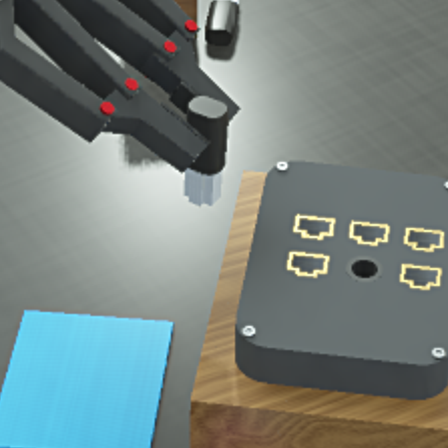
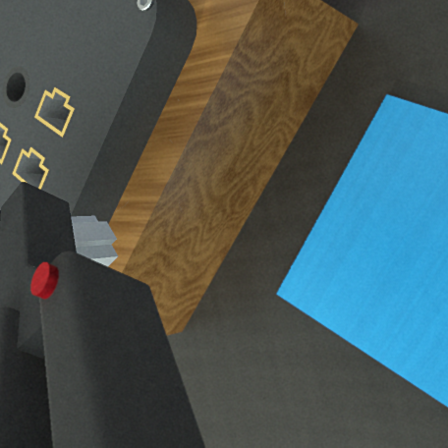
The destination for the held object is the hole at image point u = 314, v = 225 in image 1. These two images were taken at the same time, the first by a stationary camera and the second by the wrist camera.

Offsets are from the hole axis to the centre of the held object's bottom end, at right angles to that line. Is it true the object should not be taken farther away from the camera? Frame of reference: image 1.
Yes

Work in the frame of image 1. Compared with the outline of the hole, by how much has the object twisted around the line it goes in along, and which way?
Clockwise, 20°.

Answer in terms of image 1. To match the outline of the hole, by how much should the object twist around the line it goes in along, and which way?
Anticlockwise, 20°.

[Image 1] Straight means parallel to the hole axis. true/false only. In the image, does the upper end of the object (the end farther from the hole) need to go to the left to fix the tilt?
true

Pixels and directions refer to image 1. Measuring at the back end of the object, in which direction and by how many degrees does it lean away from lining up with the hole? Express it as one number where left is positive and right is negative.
-2°

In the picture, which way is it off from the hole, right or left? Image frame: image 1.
left

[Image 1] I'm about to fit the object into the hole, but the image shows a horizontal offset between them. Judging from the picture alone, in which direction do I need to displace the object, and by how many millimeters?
Right, 41.2 mm.

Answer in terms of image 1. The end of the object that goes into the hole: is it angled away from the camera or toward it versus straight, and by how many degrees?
Toward the camera, 3°
